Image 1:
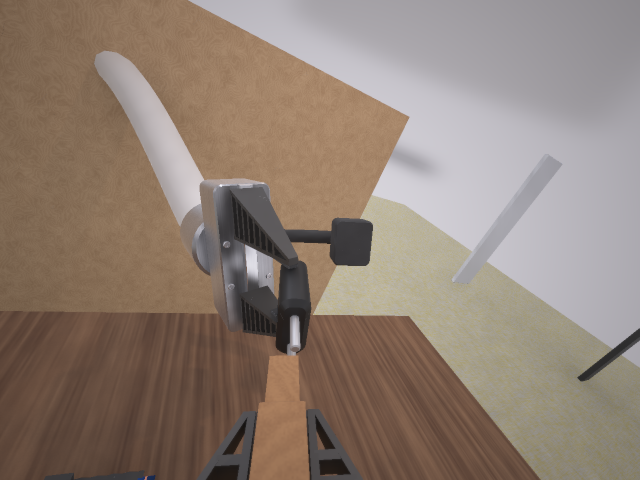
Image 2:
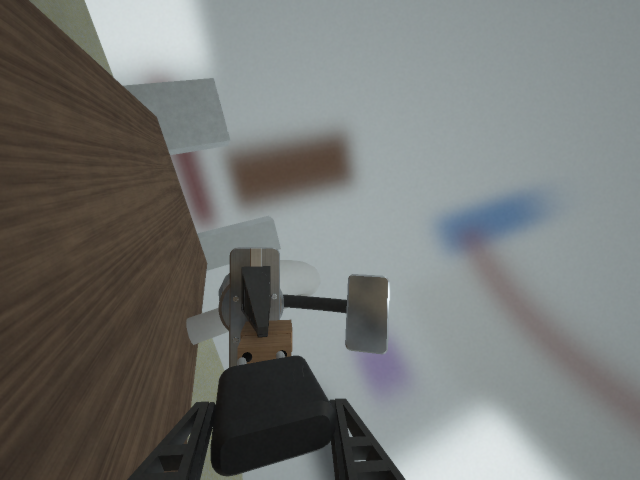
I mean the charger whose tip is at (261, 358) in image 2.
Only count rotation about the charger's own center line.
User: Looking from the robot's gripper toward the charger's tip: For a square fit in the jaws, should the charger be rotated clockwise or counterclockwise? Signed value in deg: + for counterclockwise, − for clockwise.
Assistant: -5
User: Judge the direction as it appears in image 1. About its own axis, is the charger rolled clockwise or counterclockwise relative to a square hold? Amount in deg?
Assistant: 5° clockwise
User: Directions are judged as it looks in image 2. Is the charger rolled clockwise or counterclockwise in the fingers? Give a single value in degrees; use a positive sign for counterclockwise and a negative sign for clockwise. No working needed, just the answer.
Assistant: 5
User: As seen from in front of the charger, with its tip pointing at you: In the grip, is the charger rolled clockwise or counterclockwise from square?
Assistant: clockwise
